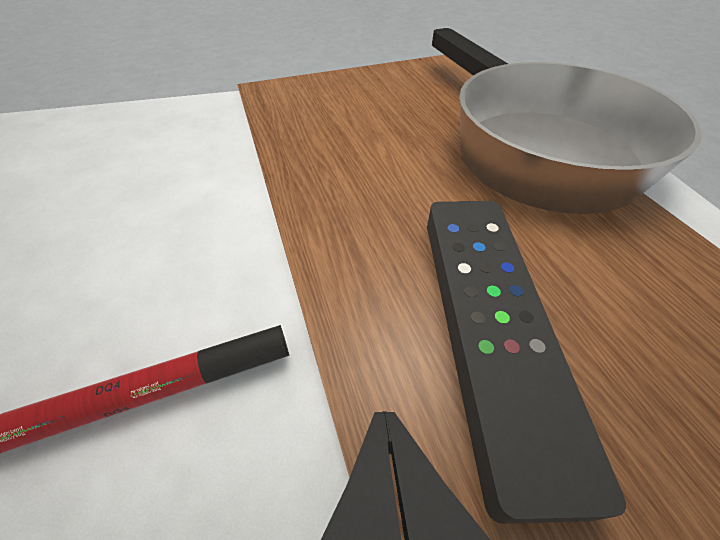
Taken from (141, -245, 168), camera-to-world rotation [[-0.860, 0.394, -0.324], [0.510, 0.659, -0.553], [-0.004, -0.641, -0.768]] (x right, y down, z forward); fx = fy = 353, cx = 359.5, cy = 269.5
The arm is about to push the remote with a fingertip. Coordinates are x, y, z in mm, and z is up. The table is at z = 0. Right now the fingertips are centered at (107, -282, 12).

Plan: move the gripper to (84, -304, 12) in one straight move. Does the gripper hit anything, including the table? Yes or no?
No
